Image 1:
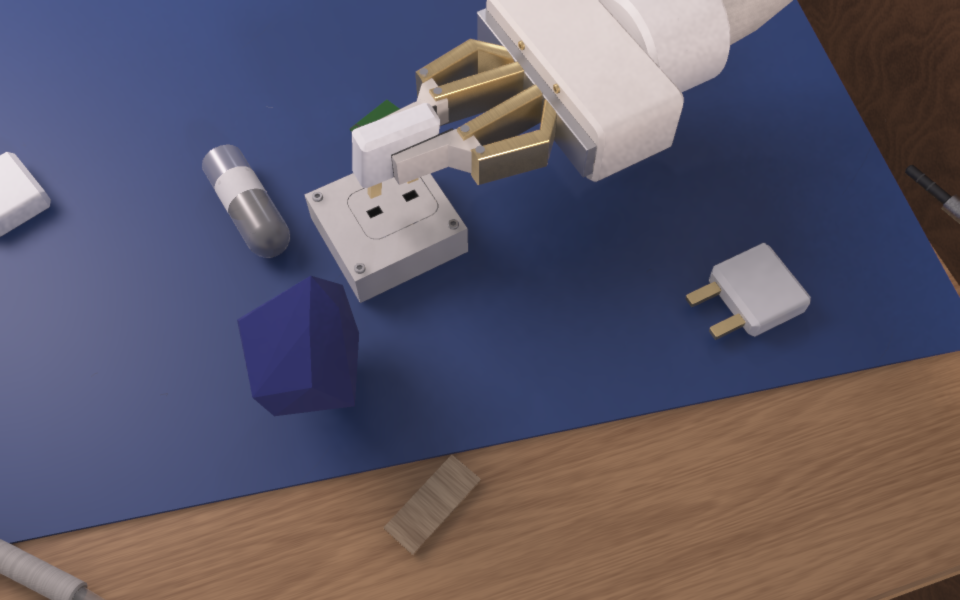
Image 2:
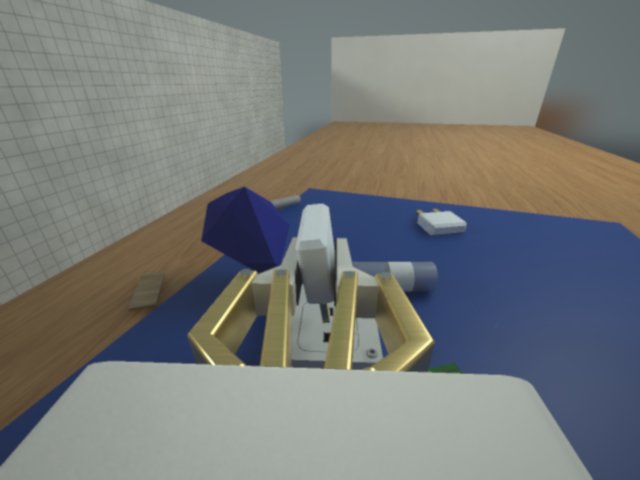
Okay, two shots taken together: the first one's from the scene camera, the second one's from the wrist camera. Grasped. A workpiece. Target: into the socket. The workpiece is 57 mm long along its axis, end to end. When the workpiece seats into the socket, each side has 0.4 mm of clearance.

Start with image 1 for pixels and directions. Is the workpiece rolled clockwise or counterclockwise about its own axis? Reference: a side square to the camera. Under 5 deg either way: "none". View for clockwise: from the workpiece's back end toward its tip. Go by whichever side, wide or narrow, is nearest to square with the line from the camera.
counterclockwise
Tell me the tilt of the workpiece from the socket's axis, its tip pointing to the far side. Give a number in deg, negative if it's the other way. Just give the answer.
5
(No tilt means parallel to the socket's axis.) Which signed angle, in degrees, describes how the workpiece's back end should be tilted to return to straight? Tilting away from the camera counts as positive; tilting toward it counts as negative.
+5°
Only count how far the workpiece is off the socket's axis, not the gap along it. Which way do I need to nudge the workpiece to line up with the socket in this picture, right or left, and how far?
Left, 1.5 mm
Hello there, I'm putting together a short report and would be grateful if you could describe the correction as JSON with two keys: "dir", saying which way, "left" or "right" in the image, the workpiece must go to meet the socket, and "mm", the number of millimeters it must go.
{"dir": "left", "mm": 1.5}
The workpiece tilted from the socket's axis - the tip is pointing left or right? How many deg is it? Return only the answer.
6 deg left
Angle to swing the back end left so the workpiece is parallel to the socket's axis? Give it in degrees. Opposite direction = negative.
6
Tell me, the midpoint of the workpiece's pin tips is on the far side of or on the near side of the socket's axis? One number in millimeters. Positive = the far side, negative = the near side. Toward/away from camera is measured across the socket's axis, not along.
-0.5
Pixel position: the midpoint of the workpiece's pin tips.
(393, 186)
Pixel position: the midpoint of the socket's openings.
(392, 203)
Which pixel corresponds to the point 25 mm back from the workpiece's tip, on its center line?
(394, 160)
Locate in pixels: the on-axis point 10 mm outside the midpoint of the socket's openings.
(391, 192)
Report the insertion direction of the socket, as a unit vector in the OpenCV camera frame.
[0.00, 0.49, 0.87]
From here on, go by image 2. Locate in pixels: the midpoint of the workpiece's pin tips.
(327, 305)
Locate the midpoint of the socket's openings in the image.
(328, 323)
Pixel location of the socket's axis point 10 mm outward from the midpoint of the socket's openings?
(328, 311)
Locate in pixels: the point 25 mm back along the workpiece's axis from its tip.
(321, 271)
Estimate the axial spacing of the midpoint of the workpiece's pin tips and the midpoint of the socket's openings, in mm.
15.6
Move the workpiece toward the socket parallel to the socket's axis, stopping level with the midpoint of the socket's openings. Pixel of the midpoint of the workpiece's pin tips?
(326, 325)
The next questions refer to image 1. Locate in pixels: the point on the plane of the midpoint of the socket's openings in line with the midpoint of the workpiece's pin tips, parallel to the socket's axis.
(395, 204)
